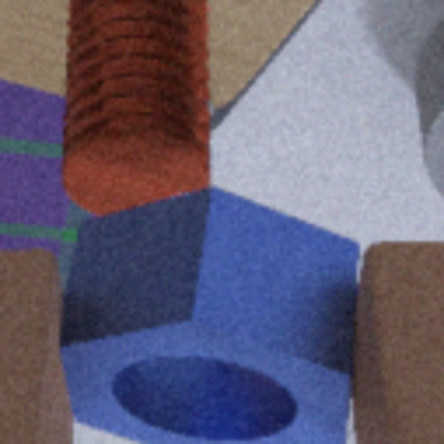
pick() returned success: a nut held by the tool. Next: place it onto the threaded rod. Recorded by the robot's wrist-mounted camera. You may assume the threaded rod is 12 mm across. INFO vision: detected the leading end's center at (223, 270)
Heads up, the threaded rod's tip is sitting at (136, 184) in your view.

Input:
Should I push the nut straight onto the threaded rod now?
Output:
No. Tilt the nut's rear end 9° right, pivoting on its leading end. Move the nut 6 mm left and 3 mm away from the camera. Then guide it straight on.
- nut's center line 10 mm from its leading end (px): (204, 398)
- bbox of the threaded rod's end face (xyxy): [61, 140, 211, 224]
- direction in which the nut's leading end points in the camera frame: [0.13, -0.81, 0.57]
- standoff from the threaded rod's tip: 10 mm
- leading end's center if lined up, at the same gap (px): (135, 292)
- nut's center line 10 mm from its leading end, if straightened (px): (226, 398)
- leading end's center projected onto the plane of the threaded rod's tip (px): (220, 160)
